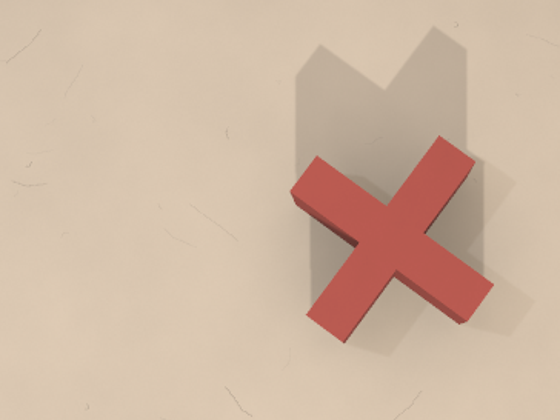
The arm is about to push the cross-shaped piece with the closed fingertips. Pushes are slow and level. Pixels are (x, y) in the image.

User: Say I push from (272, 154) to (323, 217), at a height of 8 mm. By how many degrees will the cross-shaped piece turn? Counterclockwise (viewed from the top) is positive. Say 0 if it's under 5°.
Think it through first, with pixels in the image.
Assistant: In the image, it goes mostly down.
The center of mass is at (390, 242).
The push's line passes left of the center of mass.
Pushing down, left of the center of mass, turns it counterclockwise.
Answer: 6
